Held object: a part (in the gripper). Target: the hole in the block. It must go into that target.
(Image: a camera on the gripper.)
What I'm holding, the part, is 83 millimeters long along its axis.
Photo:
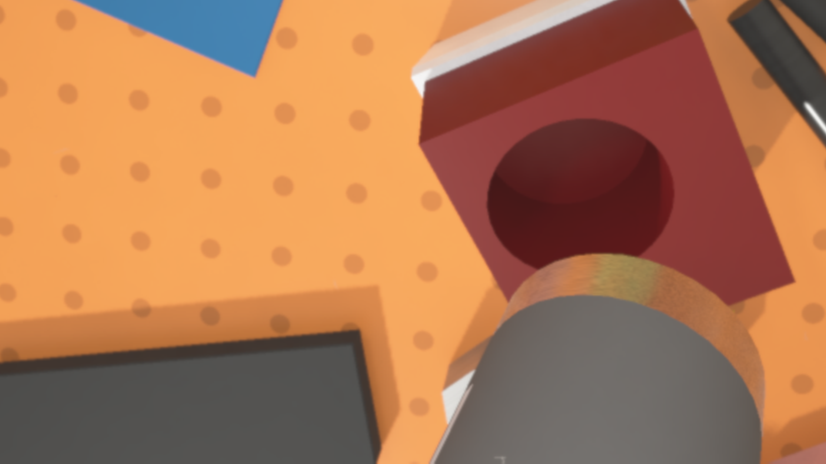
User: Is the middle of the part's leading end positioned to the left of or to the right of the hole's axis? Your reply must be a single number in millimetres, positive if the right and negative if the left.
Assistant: 2.3
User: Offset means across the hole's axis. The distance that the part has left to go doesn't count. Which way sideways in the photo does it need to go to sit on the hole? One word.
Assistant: left
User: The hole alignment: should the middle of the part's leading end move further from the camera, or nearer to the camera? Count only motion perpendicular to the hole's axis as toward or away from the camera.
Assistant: further
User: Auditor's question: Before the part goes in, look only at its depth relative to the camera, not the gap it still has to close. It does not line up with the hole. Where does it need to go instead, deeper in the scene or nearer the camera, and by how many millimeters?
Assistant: Deeper in the scene, 9.5 mm
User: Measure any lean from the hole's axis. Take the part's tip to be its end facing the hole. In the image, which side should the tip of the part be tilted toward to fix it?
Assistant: Left
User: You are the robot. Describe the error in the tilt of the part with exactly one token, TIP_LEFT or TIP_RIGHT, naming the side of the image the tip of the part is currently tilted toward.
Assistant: TIP_RIGHT
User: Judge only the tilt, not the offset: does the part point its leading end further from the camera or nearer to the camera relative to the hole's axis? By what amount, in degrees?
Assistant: 6 degrees further
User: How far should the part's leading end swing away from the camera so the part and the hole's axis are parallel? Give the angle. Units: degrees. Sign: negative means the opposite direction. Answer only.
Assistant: -6
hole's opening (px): (580, 201)
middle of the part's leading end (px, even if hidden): (628, 357)
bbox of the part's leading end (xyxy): [516, 257, 752, 449]
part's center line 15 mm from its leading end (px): (609, 424)
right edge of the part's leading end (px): (751, 362)
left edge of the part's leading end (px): (519, 352)
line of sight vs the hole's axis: 34 degrees
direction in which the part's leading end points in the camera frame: [0.35, -0.39, 0.85]
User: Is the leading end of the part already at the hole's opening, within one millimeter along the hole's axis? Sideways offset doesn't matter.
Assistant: no
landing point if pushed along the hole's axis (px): (582, 165)
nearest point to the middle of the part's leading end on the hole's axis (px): (624, 401)
